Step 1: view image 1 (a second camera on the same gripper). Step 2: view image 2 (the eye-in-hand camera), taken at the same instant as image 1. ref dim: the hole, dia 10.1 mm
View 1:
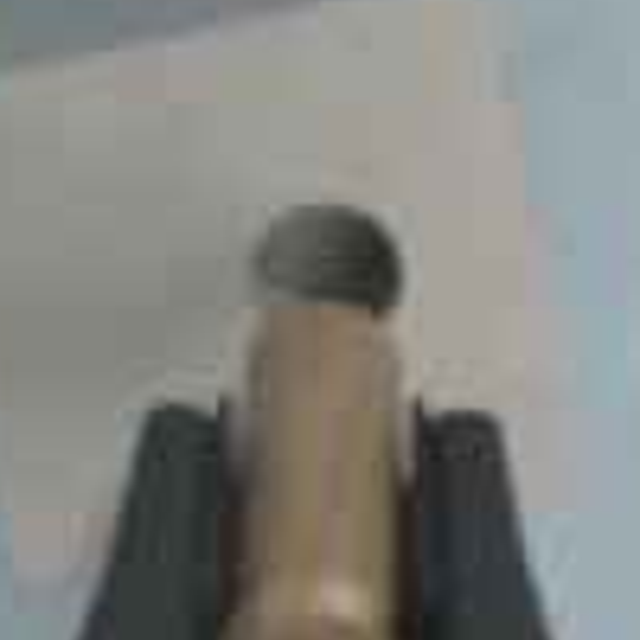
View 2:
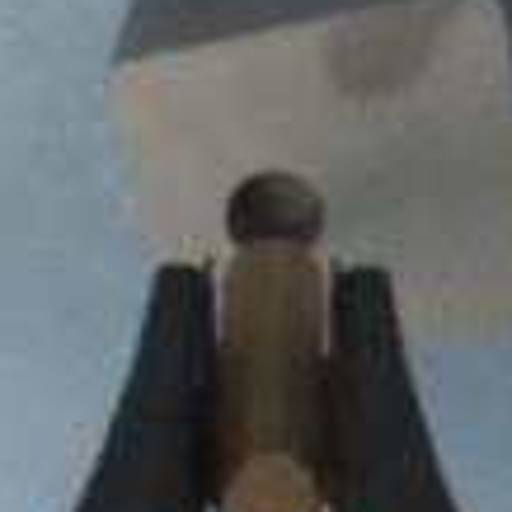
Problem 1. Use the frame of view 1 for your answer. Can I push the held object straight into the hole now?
Yes. It's lined up and straight, so push it straight in.
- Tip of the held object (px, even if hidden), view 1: (323, 365)
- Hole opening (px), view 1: (325, 276)
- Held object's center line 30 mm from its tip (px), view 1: (318, 599)
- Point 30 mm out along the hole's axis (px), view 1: (321, 472)
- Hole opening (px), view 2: (274, 217)
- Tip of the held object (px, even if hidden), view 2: (273, 280)
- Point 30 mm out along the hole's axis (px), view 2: (271, 351)
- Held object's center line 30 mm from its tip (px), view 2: (269, 439)
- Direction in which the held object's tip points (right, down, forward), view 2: [0.02, -0.44, 0.90]
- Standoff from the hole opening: 15 mm
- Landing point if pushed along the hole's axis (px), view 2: (274, 218)
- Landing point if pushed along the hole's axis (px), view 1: (325, 275)
